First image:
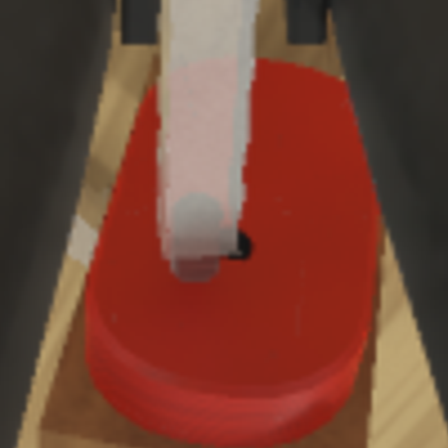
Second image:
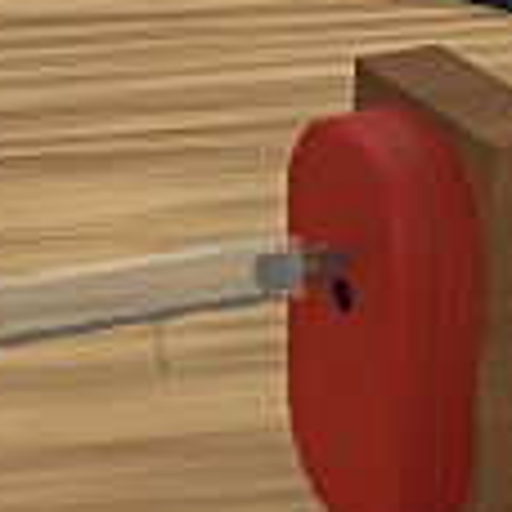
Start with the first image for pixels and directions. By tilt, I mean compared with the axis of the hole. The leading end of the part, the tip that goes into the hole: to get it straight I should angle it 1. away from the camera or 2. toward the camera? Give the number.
2
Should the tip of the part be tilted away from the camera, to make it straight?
No
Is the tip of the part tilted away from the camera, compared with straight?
Yes
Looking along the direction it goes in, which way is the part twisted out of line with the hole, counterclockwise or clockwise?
It's twisted 17° counterclockwise out of line.
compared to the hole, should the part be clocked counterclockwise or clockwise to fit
clockwise
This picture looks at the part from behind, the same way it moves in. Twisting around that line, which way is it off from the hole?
Counterclockwise.
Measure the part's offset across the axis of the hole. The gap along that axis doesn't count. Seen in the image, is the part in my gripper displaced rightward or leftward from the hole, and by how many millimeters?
Leftward, 2.9 mm
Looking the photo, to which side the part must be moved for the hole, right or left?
Right
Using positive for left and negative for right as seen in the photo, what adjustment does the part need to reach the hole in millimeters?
-2.9 mm
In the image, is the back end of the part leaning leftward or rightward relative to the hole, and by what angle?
Leftward, 2°
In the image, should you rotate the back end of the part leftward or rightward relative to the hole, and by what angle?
Rightward, 2°
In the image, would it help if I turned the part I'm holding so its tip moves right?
No
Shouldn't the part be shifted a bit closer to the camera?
No
